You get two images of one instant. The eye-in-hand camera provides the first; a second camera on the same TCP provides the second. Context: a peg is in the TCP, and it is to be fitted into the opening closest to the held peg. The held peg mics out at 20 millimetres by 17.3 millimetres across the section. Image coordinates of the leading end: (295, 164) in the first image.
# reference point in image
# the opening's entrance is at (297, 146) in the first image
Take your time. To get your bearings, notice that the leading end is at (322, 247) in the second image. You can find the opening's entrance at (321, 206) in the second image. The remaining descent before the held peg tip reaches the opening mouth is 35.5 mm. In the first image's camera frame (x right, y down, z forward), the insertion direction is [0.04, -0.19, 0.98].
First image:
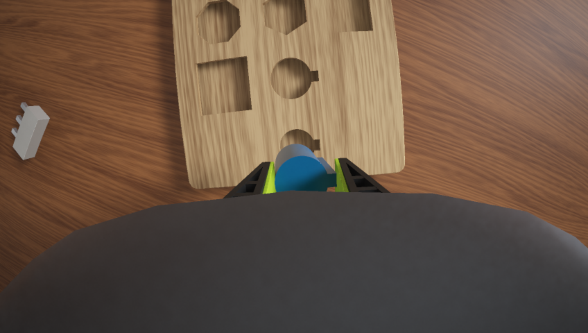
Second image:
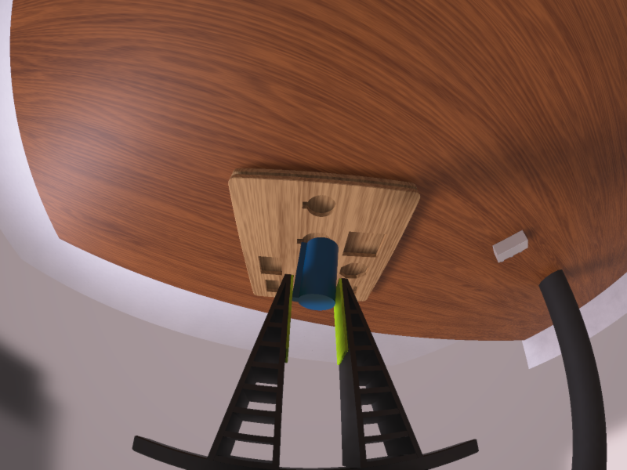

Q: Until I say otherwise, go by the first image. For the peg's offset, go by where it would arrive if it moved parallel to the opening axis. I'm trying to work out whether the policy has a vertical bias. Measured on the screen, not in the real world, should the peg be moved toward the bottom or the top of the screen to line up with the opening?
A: Top

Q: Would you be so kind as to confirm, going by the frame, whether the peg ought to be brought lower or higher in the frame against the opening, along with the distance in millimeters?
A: Higher, 3 mm

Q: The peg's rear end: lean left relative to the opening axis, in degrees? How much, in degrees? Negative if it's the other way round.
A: -5

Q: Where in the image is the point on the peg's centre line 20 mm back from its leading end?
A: (299, 174)

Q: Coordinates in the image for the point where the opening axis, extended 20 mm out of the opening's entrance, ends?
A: (296, 152)

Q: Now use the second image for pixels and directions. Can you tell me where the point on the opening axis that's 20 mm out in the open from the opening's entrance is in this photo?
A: (321, 229)

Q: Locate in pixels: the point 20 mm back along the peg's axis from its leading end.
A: (318, 279)

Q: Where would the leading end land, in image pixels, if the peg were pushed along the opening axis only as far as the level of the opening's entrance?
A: (322, 203)

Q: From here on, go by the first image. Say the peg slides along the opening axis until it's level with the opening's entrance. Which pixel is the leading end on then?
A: (297, 151)

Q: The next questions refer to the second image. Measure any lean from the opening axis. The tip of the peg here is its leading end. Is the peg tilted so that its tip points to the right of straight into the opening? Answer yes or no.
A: yes

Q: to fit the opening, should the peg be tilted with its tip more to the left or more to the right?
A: left
